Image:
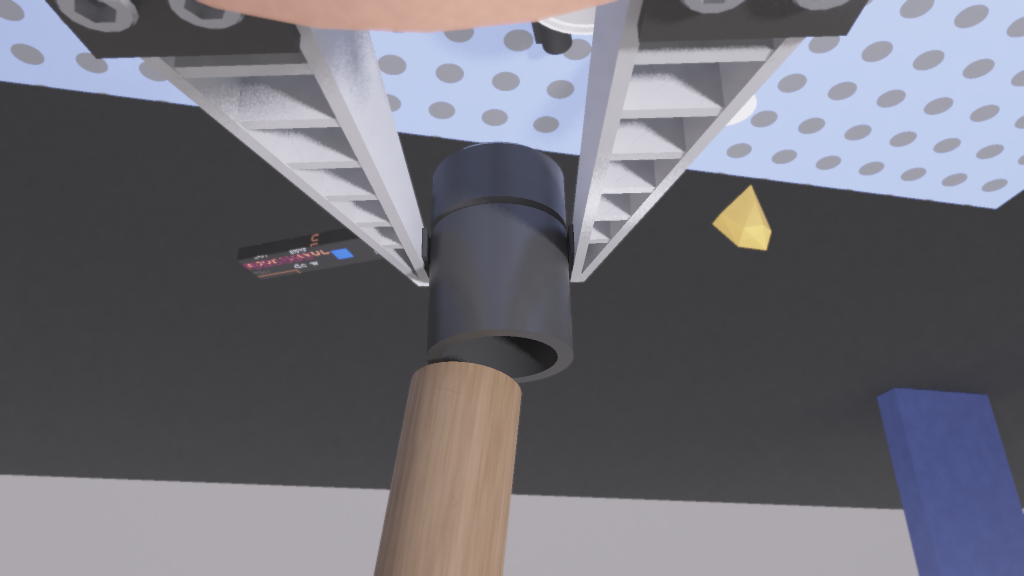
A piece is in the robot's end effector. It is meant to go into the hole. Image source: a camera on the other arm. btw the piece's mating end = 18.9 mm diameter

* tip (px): (466,388)
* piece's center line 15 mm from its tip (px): (453,473)
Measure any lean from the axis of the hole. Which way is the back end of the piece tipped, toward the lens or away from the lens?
Toward the lens
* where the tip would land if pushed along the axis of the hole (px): (466,371)
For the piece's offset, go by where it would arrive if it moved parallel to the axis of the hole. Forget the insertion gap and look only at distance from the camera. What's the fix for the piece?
Move it toward the camera.
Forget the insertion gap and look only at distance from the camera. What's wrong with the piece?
Too far from the camera.
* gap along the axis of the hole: 3.1 mm
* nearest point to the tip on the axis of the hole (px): (500,376)
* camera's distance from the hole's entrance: 12.8 cm
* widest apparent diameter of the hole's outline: 115 px
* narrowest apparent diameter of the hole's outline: 43 px
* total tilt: 10 degrees
